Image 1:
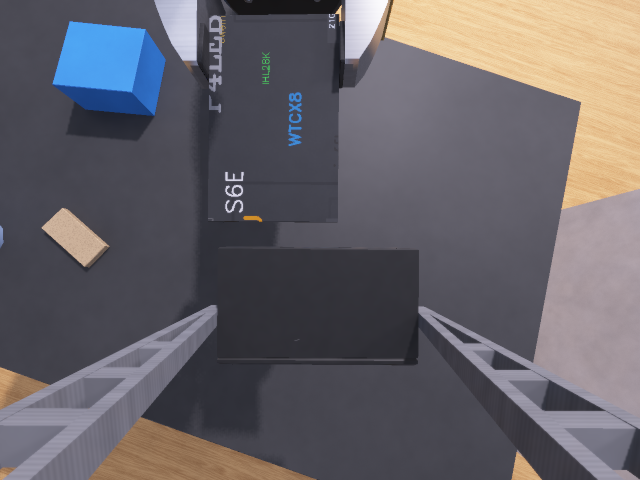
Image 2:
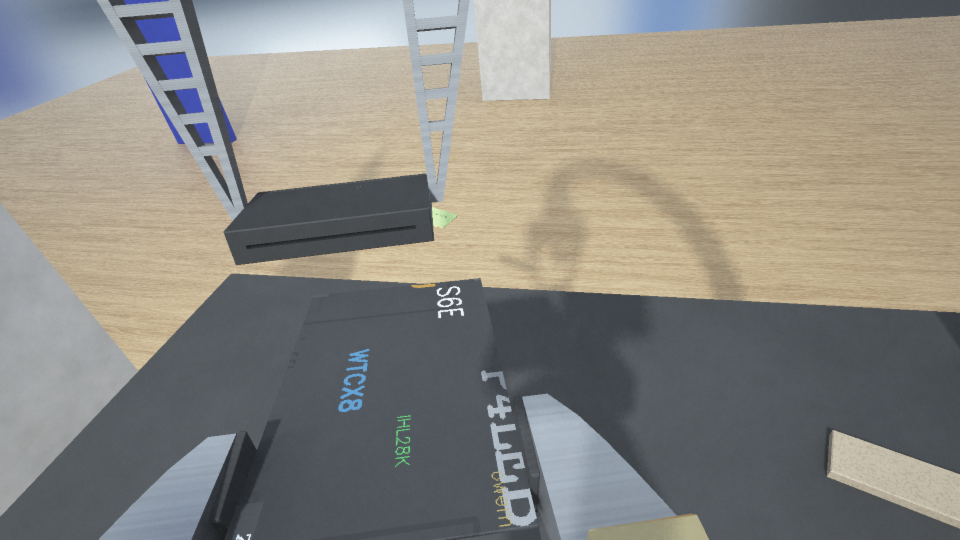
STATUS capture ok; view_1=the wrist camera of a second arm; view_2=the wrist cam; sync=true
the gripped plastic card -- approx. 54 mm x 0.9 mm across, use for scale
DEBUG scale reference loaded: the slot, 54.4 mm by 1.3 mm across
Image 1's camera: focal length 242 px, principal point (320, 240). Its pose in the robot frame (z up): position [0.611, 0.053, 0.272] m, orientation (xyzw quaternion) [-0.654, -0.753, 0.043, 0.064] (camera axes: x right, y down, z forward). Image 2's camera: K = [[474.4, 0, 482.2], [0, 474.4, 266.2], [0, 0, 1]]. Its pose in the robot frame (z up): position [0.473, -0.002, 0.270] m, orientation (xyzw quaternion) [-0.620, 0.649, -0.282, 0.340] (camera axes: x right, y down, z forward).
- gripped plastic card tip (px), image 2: (398, 287)
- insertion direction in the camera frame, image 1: [-0.01, 1.00, 0.00]
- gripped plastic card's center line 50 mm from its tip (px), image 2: (390, 396)
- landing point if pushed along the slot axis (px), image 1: (272, 245)
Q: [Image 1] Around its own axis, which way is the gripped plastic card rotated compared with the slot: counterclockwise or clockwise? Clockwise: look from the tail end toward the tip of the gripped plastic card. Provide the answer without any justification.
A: clockwise
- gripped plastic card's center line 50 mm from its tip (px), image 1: (273, 101)
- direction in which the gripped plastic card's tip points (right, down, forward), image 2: [-0.12, -0.47, 0.87]
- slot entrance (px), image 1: (318, 247)
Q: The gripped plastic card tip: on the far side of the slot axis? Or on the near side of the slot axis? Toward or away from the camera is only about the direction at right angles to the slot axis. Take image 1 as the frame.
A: far side
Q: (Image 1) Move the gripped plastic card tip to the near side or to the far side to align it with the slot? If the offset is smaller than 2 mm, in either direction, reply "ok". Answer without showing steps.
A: near side
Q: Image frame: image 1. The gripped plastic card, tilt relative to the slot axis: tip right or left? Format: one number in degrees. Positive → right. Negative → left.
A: 0.0
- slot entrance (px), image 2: (332, 237)
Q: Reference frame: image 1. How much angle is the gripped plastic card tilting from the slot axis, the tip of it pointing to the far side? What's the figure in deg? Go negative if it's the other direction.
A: 0.0
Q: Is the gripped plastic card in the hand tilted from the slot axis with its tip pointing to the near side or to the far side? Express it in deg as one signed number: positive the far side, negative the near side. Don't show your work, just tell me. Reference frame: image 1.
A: 0.0
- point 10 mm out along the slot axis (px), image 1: (318, 218)
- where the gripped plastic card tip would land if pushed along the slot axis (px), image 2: (399, 272)
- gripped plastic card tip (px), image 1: (272, 222)
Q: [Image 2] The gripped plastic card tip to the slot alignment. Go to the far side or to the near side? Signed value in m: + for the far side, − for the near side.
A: -0.008
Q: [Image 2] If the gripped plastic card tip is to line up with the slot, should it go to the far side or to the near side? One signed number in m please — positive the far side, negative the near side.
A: -0.008
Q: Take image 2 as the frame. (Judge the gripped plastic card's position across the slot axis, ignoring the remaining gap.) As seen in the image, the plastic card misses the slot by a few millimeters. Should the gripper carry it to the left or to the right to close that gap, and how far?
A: To the left, 24 mm
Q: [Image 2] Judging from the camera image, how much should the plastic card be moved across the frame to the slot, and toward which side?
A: 24 mm toward the left
